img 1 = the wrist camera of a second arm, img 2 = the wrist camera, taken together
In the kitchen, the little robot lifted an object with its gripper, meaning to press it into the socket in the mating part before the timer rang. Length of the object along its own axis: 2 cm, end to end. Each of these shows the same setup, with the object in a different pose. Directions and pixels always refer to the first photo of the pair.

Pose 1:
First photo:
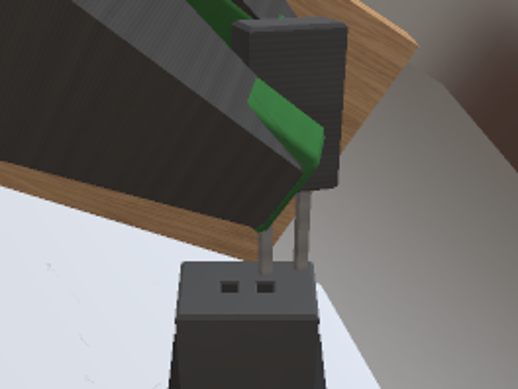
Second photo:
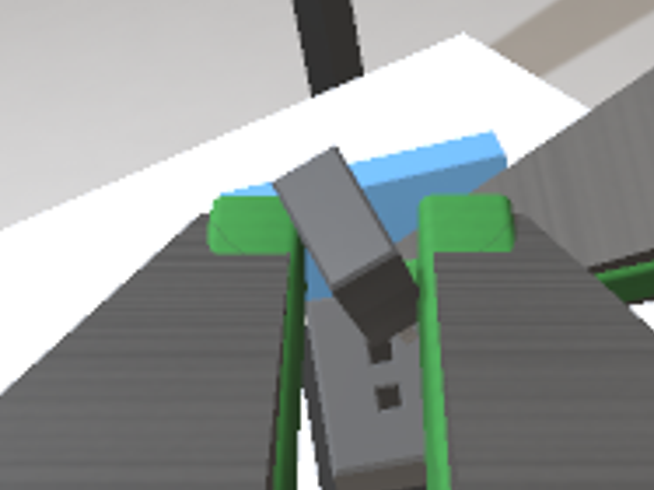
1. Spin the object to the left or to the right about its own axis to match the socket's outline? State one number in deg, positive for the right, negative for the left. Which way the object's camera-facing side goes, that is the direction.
-18
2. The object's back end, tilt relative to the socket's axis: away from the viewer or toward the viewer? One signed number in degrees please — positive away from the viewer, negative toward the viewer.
10
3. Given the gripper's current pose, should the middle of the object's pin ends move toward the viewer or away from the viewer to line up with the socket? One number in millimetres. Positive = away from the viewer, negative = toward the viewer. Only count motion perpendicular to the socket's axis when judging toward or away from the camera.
1.4
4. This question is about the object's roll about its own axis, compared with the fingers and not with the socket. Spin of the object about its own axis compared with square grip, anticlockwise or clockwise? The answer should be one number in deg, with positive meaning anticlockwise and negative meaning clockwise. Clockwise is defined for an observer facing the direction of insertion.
28
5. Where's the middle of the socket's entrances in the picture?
[247, 286]
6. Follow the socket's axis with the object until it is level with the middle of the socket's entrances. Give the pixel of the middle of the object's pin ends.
[281, 295]
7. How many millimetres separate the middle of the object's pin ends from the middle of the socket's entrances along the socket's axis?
2.7 mm

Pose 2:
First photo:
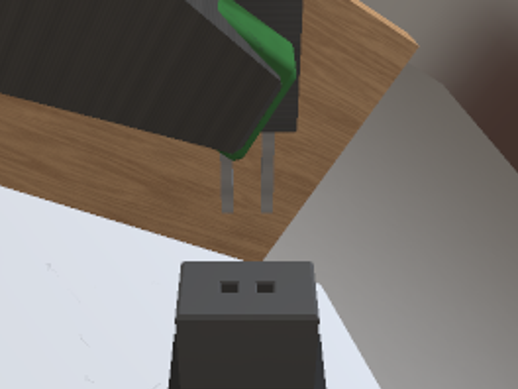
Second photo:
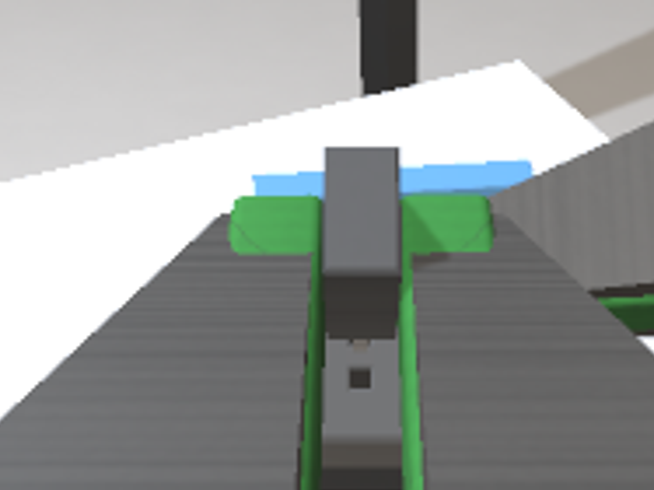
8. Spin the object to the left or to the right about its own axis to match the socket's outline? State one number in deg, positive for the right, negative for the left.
0
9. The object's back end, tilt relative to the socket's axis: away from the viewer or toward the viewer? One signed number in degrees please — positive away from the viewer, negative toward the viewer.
0
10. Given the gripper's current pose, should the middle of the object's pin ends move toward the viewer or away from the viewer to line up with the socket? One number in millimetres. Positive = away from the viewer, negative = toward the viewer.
0.0
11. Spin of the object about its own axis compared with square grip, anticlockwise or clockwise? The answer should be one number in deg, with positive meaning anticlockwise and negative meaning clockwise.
0
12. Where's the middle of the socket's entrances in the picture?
[247, 286]
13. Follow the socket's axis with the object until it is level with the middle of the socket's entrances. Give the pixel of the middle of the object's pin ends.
[247, 286]
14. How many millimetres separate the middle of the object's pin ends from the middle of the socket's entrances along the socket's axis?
7.9 mm

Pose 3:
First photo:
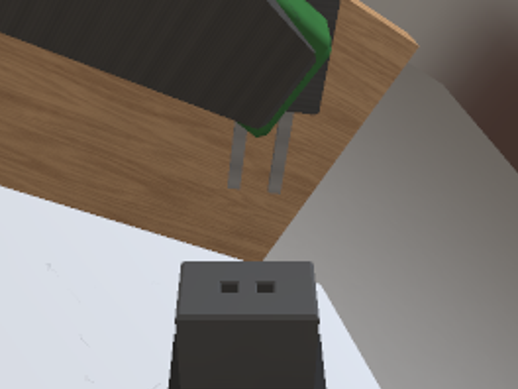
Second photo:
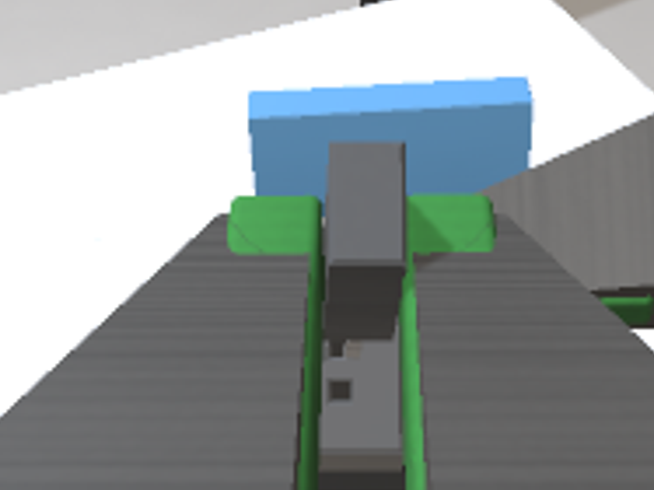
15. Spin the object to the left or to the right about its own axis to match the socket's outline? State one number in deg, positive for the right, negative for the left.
0
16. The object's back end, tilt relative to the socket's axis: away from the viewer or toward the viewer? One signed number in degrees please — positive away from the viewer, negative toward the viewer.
-3
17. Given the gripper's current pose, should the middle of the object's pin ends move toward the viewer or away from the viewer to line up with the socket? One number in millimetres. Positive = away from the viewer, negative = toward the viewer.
1.0
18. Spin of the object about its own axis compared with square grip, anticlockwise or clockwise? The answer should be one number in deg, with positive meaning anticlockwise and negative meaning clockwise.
0
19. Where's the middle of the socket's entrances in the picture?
[247, 286]
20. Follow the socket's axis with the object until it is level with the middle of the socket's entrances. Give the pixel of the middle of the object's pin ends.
[253, 292]
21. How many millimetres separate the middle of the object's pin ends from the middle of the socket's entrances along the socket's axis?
10.5 mm

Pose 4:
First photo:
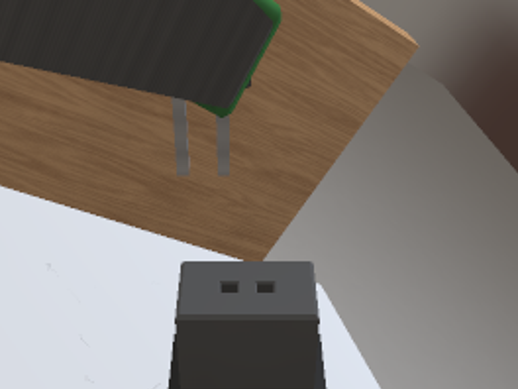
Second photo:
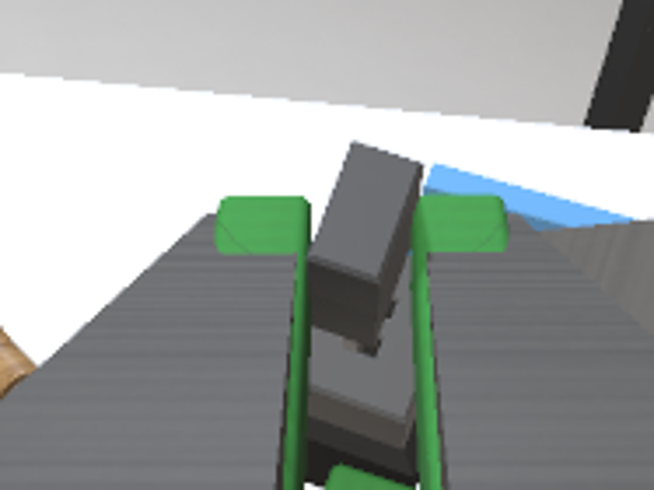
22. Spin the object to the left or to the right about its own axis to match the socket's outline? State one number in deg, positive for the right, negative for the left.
-1
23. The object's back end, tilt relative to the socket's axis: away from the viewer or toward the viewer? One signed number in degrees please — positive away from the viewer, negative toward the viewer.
-1
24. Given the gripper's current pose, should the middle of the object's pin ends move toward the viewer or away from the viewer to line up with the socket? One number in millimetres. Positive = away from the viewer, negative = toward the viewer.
-0.2
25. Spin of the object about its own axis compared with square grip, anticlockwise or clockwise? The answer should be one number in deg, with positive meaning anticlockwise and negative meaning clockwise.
-19
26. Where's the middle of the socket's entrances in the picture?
[247, 286]
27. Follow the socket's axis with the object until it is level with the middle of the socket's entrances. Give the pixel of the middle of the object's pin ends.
[208, 286]
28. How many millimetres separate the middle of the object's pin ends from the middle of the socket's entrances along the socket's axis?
11.3 mm

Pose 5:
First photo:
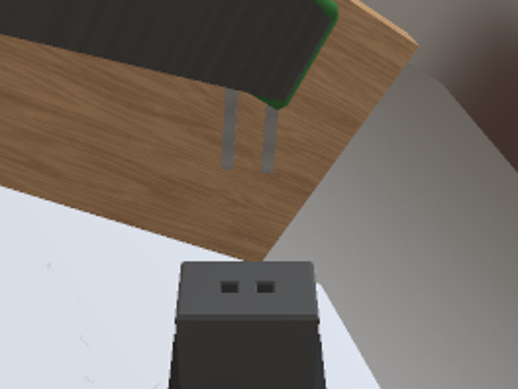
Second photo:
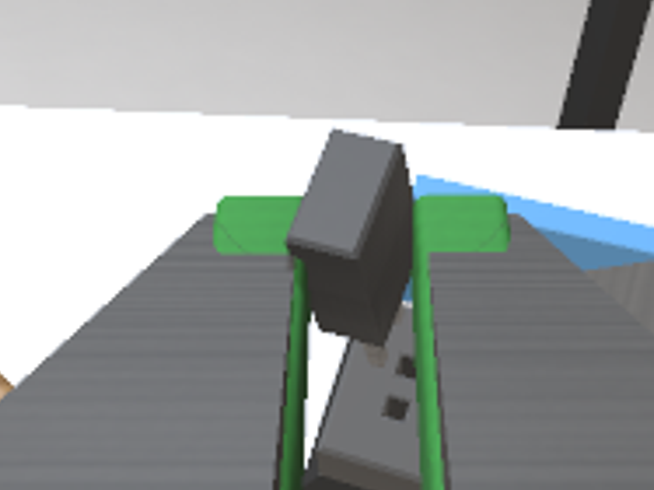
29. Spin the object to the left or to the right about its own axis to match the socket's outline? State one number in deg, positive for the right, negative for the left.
2
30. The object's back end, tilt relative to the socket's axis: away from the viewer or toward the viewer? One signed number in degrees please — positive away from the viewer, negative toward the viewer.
10
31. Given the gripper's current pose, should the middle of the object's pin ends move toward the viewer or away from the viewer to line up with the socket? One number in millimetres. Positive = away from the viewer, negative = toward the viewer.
-1.5
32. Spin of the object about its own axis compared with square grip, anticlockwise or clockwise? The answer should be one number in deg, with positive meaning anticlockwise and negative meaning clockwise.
-20
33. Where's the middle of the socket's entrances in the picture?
[247, 286]
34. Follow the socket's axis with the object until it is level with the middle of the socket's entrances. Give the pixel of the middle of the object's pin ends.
[247, 278]
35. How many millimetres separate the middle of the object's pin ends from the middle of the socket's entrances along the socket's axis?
10.9 mm
